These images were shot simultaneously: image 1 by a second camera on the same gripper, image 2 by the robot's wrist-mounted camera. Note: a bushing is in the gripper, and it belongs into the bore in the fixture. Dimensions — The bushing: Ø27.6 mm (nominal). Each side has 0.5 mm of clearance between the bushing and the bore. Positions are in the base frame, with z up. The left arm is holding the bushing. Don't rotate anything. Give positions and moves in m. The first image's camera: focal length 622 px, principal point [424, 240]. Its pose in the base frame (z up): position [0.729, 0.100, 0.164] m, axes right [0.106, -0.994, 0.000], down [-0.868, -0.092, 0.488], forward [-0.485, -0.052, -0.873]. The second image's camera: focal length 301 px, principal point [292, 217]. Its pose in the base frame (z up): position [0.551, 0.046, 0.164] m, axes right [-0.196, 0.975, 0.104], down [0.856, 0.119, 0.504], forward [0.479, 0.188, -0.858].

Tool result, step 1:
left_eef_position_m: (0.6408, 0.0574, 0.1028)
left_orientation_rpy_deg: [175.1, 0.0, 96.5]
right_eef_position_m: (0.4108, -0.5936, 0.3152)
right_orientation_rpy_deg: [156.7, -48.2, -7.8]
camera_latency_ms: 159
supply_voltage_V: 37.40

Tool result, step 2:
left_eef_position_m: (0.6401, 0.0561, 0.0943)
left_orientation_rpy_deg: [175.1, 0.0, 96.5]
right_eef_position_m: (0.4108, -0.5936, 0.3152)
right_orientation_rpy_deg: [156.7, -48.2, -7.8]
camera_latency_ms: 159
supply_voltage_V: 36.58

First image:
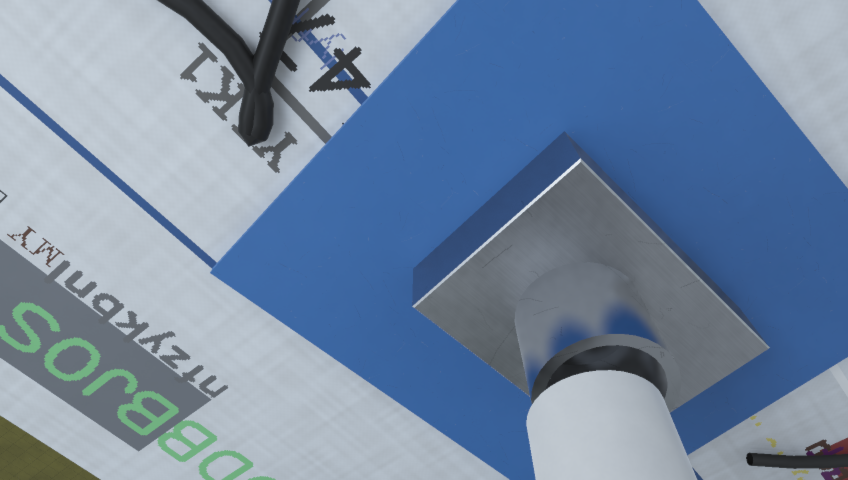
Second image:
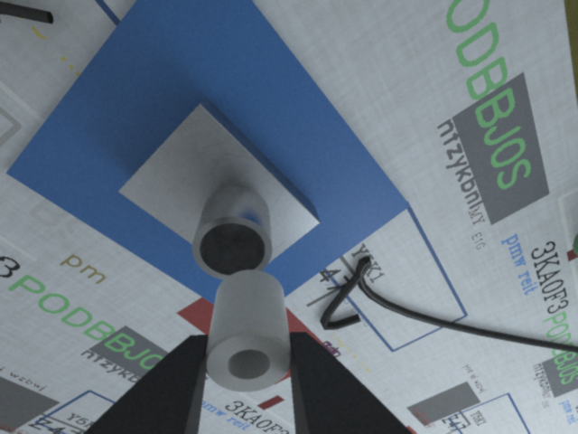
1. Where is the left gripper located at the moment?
(0.6401, 0.0561, 0.0943)

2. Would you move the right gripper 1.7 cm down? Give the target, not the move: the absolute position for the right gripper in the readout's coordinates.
(0.4108, -0.5936, 0.2982)

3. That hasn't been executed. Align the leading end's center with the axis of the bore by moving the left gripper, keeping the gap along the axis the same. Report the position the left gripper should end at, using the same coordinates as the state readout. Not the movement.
(0.6309, 0.0469, 0.0943)
